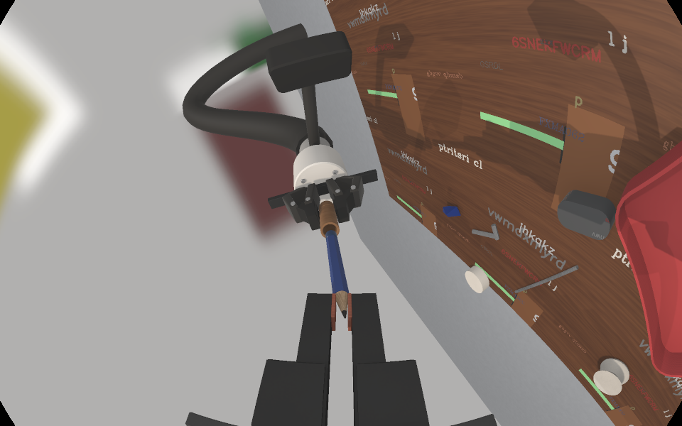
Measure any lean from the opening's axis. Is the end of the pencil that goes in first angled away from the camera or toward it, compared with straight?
away

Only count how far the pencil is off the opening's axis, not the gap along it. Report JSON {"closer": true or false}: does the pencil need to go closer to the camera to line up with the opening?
{"closer": false}
